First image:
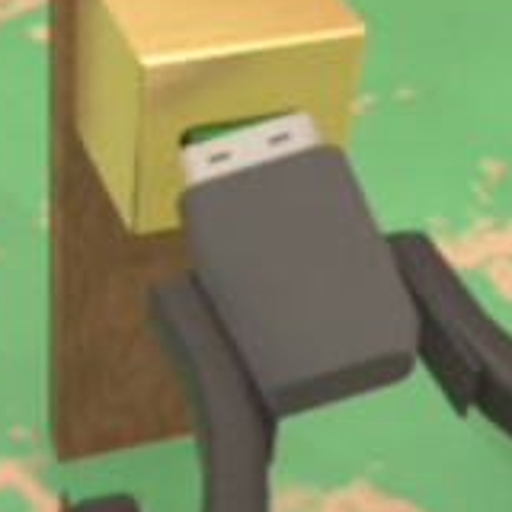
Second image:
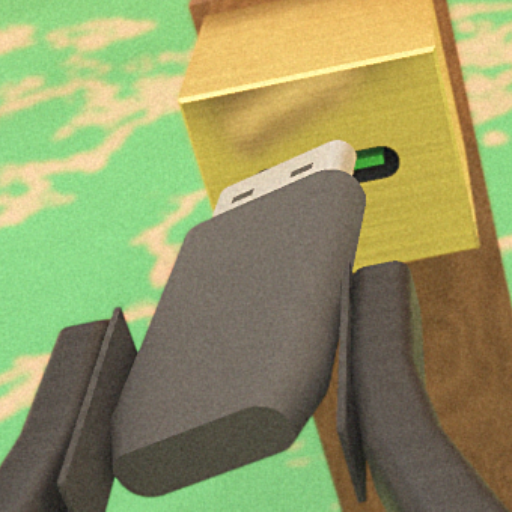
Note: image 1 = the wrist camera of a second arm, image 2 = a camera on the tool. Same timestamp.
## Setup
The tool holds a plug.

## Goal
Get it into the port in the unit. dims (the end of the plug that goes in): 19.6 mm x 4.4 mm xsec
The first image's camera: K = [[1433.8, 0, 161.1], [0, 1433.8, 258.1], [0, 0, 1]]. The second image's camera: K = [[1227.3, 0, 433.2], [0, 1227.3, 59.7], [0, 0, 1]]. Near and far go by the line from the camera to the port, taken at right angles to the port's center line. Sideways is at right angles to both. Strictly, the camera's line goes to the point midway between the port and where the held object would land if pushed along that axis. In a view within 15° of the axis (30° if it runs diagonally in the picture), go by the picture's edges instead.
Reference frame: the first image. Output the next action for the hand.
Swing the plug's tail end 9° to the right, pivoting on its tip. Twist it 17° clockwise, as seen from its tail end. Shift the plug 6.2 mm away from the viewer. Then guide it straight in.

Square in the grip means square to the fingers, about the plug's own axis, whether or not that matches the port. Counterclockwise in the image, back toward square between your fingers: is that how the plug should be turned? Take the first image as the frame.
No

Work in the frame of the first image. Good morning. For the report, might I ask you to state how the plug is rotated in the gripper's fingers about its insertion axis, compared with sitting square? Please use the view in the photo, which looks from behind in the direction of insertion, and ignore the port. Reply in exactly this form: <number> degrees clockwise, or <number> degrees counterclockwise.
18 degrees counterclockwise
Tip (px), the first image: (244, 139)
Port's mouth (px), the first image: (242, 131)
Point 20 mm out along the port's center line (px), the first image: (296, 212)
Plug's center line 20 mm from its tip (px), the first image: (281, 236)
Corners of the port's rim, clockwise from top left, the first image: (180, 128), (305, 108), (302, 135), (178, 156)
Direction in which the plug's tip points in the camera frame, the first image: [-0.20, -0.69, 0.69]
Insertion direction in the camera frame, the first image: [-0.33, -0.62, 0.71]
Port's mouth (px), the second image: (326, 173)
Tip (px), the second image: (287, 176)
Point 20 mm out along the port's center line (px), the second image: (320, 253)
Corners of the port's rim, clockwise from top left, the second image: (249, 172), (394, 142), (402, 174), (258, 203)
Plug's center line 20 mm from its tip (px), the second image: (256, 277)
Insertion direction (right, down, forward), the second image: [-0.05, -0.39, 0.92]
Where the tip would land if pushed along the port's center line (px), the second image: (291, 145)
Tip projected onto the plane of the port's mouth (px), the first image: (222, 106)
